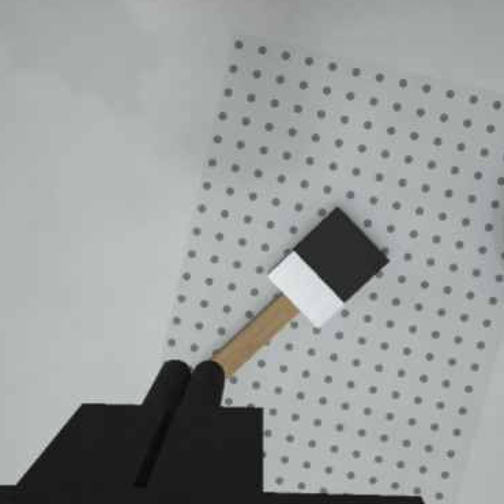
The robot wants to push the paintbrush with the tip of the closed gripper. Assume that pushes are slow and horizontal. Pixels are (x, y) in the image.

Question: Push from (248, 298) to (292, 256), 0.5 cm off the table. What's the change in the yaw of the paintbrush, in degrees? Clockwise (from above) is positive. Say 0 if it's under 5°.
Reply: 11
